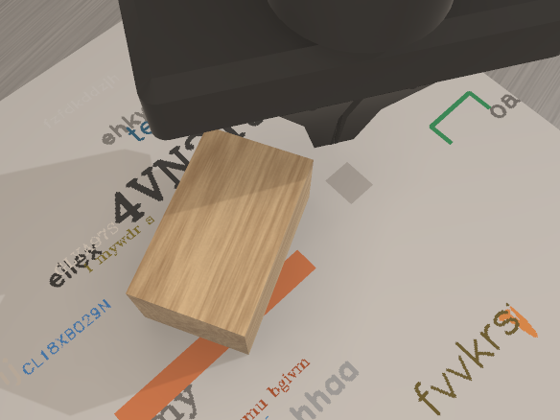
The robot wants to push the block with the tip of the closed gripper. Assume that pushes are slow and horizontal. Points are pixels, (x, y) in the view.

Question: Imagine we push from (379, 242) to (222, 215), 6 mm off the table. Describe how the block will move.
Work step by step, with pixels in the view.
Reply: In the view, it goes mostly left.
The center of mass is at (227, 239). Projected to the push's height, it's at (229, 249).
The push's line passes above the center of mass.
Pushing left, above the center of mass, turns it counterclockwise.
Answer: It slides, and turns counterclockwise by about 50° (seen from above).
